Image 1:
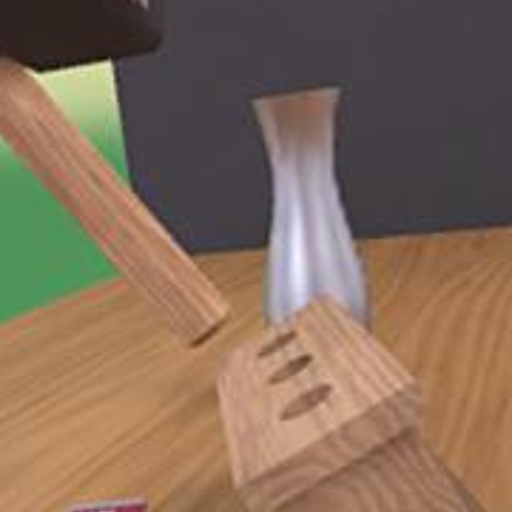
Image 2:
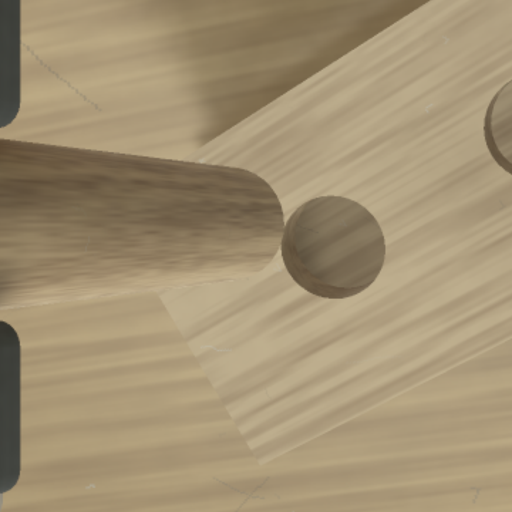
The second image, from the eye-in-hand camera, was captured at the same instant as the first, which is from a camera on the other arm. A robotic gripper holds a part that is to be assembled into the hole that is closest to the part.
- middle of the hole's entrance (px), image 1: [305, 402]
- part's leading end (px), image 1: [212, 332]
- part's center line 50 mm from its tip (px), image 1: [26, 117]
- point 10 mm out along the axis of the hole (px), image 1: [277, 358]
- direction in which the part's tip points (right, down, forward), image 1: [0.66, 0.74, 0.14]
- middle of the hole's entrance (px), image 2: [332, 247]
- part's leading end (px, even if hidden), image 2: [233, 224]
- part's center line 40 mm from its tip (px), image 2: [62, 224]
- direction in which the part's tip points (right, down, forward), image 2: [0.43, 0.00, 0.90]
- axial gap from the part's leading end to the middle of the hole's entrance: 20.9 mm
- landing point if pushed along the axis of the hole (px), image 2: [287, 196]
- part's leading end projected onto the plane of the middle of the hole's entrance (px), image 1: [272, 424]
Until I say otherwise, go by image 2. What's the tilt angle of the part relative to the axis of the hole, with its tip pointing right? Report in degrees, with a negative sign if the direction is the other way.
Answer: 1
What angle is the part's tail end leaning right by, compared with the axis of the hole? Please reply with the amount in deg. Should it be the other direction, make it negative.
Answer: -1
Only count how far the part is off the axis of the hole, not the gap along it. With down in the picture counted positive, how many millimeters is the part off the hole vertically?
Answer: -5.4 mm
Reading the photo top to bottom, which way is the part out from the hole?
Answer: Toward the top
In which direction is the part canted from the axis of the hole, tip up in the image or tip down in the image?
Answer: down
